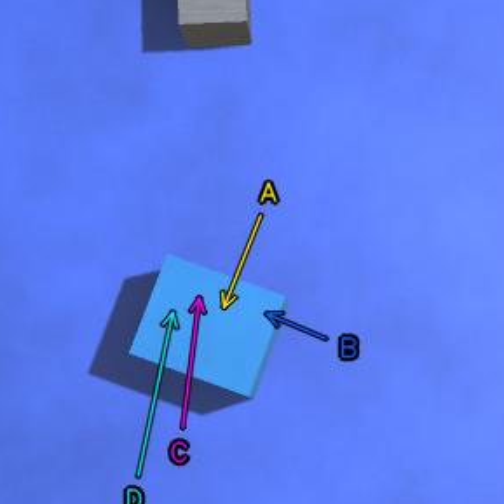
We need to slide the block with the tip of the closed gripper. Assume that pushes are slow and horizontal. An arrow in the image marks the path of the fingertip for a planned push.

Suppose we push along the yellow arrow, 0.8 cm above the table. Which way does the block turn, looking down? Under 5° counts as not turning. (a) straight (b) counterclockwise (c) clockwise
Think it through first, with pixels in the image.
The push goes from (260, 215) to (224, 307).
In the image, it goes mostly down.
The center of mass is at (212, 328).
The push's line passes through the center of mass.
Pushing down, through the center of mass, slides it with almost no turn.
Answer: a
